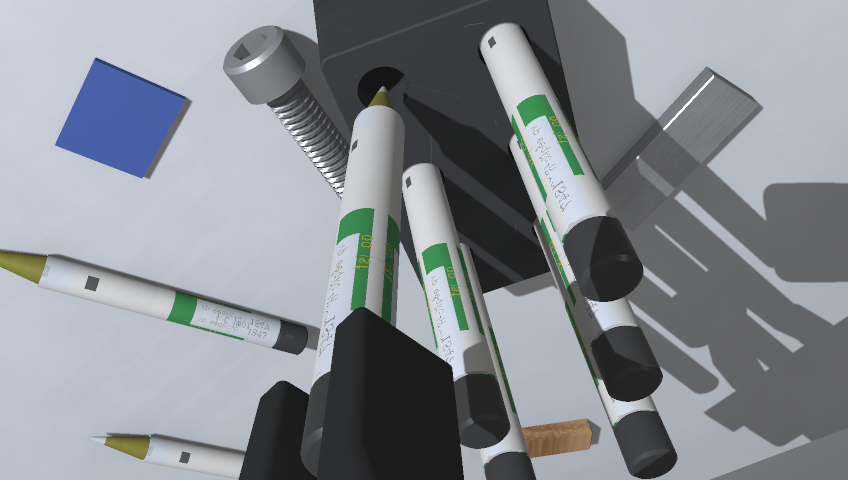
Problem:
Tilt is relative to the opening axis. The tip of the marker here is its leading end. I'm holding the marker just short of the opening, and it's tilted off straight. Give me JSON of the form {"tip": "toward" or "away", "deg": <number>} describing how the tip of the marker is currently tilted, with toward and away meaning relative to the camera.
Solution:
{"tip": "away", "deg": 9}
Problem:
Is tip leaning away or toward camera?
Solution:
away
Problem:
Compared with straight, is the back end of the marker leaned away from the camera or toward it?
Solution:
Toward the camera
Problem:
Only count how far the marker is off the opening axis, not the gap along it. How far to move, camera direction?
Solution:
3 mm away from the camera.
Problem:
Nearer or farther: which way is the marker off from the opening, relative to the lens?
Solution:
Nearer
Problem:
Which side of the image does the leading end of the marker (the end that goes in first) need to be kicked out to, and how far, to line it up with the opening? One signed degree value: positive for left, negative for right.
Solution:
7°
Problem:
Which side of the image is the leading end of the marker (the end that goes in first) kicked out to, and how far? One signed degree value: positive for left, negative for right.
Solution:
-7°
